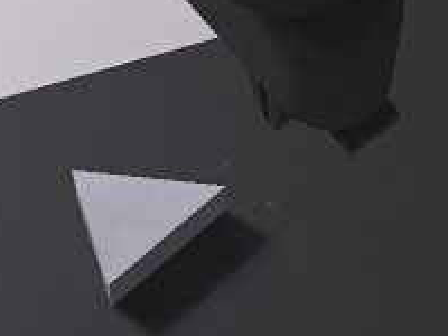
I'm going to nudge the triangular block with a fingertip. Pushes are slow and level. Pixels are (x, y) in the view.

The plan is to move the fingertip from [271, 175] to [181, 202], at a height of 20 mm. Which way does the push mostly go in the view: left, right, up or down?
left

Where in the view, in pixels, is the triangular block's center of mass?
[136, 225]

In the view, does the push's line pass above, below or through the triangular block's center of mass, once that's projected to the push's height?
Through it

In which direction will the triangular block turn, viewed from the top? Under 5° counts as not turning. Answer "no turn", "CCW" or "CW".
no turn
